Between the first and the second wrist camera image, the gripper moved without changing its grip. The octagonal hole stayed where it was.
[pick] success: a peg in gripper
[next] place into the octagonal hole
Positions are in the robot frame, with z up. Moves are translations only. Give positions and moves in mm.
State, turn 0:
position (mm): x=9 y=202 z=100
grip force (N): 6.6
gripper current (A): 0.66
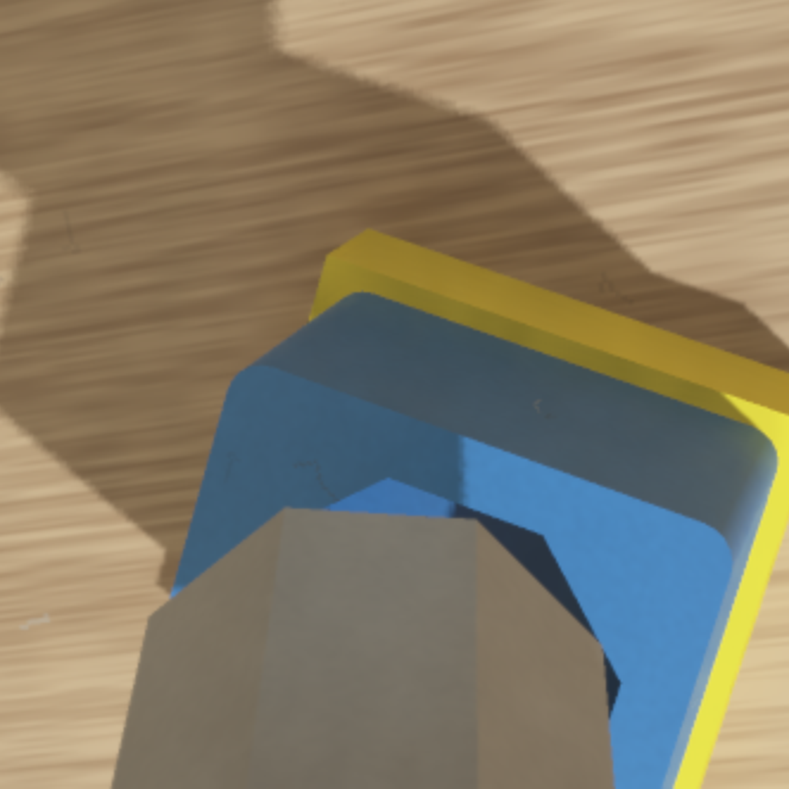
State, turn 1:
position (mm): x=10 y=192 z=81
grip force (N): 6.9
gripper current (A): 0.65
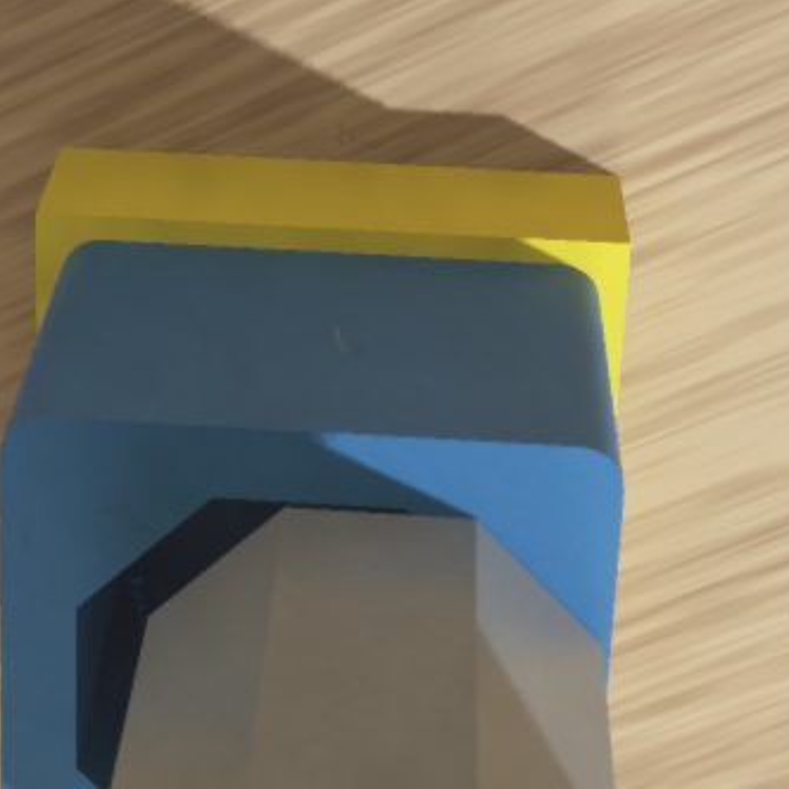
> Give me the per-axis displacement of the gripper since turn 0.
x=1 y=-10 z=-19
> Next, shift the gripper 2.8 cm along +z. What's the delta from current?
x=0 y=0 z=28
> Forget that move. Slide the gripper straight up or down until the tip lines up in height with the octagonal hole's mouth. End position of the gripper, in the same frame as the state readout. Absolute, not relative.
x=10 y=192 z=81
